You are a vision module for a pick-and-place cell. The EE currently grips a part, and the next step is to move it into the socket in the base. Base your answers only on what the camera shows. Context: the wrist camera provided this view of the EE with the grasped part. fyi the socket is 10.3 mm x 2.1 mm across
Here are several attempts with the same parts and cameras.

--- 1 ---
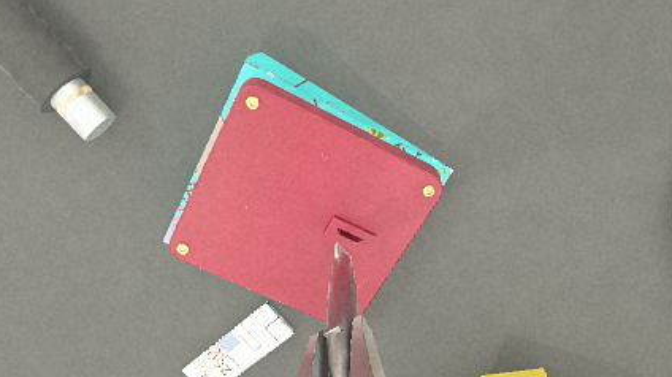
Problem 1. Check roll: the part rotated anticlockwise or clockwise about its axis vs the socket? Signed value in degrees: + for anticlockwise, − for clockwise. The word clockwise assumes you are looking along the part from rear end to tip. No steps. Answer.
-27.8
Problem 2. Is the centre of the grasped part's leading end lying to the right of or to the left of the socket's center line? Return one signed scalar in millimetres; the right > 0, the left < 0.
-3
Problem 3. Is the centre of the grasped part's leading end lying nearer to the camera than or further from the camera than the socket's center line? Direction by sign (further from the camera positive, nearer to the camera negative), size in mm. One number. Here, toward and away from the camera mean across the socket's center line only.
3
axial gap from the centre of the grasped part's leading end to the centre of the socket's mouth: 5 mm

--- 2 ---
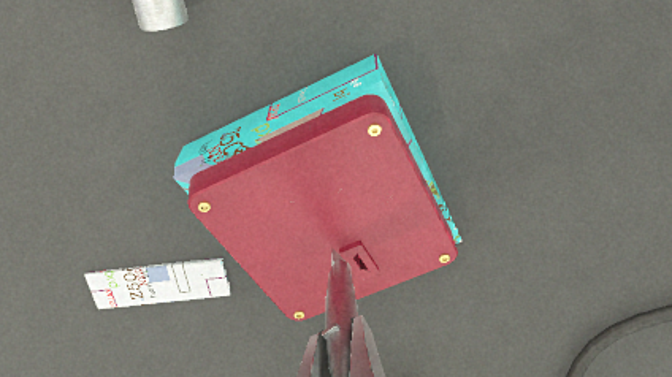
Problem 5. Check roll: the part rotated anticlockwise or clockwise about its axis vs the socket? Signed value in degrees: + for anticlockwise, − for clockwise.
15.4
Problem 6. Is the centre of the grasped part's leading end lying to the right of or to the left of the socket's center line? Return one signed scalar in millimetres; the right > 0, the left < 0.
-7
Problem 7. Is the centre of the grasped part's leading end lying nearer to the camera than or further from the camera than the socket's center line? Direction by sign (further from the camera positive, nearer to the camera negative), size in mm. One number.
-7
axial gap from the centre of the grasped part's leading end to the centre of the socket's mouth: 3 mm

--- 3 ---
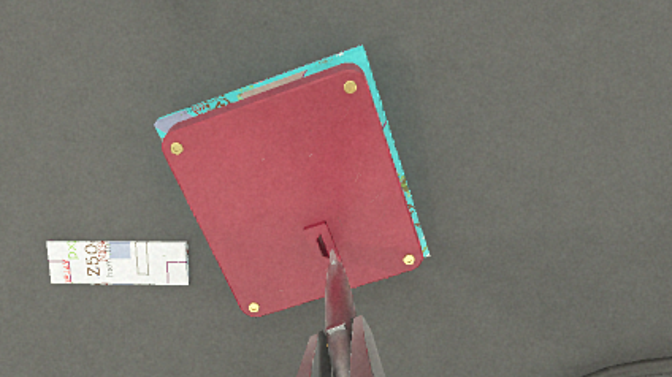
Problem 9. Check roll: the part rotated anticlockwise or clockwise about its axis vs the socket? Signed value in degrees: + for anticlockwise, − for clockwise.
2.1
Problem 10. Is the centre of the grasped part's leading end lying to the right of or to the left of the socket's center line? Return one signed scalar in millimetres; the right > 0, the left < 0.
4
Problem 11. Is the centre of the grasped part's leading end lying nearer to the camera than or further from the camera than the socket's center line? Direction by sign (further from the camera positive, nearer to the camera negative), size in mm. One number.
3
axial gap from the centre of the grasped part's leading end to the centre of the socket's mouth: 4 mm

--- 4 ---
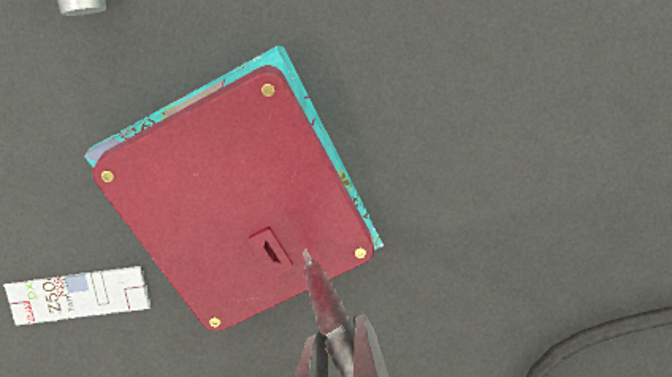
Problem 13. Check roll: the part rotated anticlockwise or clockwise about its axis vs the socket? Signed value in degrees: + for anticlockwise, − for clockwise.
-0.4
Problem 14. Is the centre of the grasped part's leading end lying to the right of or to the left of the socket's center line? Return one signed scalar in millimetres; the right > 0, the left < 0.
13
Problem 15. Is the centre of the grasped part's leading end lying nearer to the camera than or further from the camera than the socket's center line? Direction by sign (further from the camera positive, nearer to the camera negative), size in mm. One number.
0
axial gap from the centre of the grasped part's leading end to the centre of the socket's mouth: 3 mm

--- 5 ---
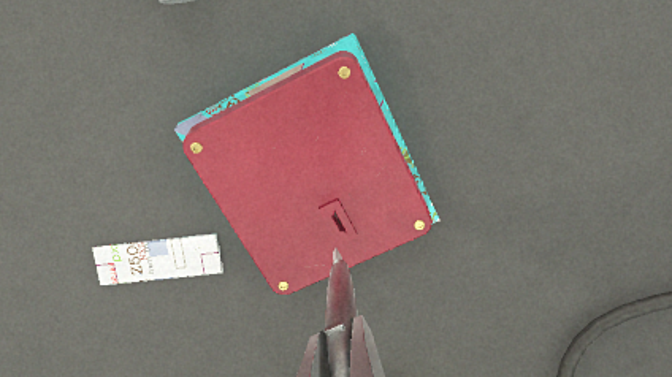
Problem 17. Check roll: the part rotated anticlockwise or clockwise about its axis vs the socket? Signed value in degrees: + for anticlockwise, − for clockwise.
0.0
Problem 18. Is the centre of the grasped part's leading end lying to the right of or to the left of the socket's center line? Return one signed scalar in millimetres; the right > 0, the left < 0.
0
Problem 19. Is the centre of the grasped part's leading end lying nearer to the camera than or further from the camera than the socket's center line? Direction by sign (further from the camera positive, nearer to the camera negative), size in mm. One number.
0
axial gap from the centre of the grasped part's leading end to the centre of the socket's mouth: 29 mm
